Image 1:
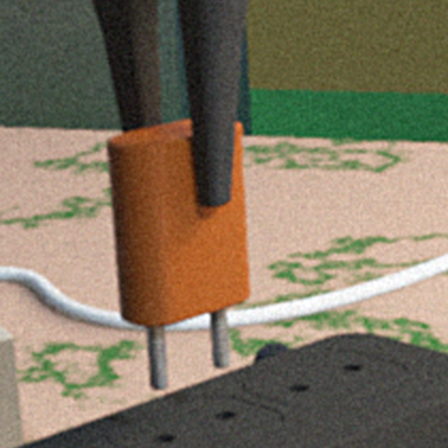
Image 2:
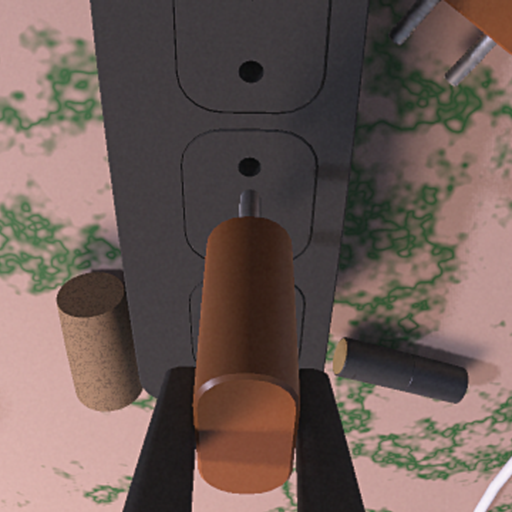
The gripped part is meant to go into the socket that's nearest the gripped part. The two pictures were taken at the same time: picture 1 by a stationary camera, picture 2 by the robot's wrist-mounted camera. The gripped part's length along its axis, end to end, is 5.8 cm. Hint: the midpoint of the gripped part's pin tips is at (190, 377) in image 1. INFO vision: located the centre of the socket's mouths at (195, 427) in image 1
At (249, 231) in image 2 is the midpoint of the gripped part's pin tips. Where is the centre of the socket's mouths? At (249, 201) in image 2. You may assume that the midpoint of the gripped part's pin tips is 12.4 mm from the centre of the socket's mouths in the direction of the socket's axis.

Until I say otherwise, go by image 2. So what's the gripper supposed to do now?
It's lined up and straight, so guide it straight in.
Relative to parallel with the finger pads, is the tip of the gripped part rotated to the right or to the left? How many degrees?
0.0 deg
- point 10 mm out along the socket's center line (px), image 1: (192, 387)
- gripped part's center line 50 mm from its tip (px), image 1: (177, 168)
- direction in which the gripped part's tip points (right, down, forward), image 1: [0.05, 0.95, 0.29]
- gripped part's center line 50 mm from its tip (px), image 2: (246, 403)
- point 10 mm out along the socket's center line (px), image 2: (248, 225)
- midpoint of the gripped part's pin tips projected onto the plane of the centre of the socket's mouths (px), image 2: (250, 201)
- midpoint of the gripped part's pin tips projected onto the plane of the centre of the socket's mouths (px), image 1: (194, 426)
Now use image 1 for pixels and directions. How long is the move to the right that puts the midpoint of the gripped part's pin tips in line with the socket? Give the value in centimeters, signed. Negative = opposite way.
0.02
